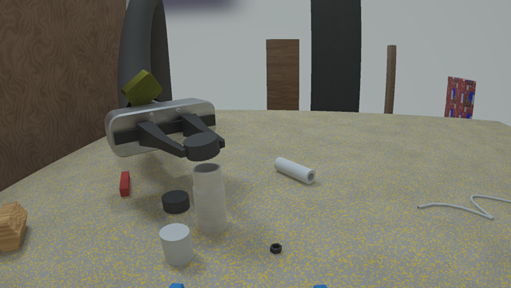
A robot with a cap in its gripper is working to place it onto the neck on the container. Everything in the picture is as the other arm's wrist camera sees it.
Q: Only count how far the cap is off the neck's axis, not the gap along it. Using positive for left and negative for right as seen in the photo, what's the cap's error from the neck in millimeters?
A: +2 mm
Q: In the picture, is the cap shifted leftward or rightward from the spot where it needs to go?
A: It's shifted leftward.
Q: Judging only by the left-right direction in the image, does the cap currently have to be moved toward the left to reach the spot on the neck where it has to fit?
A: No
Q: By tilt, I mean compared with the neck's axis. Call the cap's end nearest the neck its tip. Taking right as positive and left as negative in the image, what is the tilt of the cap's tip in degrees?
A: 7°
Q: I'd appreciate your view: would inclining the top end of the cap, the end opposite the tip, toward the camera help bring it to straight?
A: No
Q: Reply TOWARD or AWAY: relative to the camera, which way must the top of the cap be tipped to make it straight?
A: AWAY
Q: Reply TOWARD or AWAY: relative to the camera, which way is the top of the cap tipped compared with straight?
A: TOWARD
